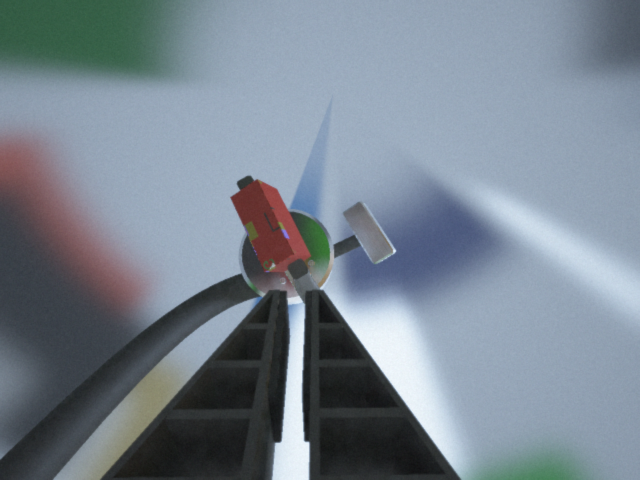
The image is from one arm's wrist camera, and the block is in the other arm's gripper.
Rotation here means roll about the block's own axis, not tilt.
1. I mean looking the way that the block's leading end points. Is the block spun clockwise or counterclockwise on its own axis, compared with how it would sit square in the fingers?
counterclockwise
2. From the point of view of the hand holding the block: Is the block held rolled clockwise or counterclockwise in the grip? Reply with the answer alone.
counterclockwise
